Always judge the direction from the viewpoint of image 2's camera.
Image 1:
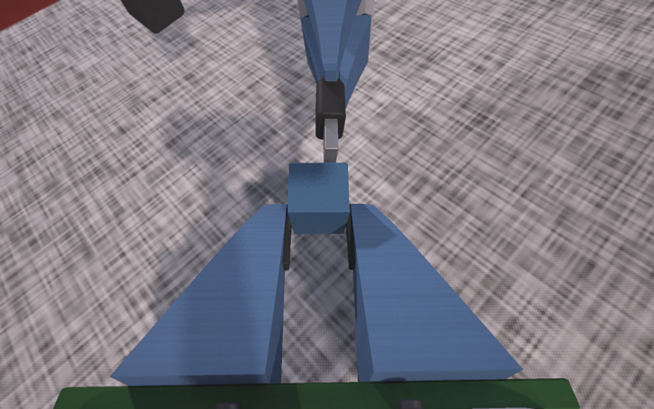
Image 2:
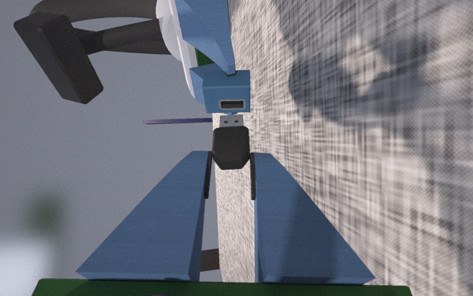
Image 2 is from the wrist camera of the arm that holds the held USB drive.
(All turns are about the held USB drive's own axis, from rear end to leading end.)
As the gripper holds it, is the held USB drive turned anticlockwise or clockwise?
anticlockwise
